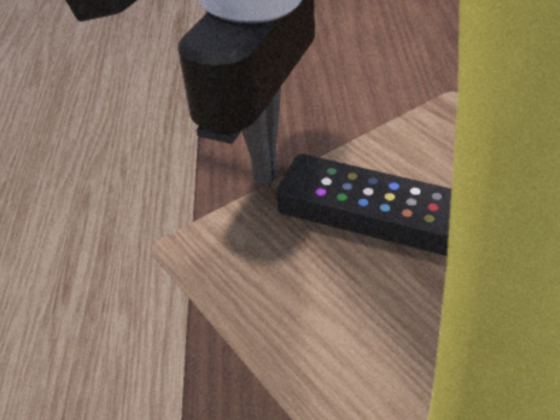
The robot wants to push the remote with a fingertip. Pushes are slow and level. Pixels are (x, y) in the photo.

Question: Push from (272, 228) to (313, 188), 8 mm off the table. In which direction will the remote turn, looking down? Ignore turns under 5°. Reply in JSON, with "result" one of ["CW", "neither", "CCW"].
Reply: {"result": "CW"}
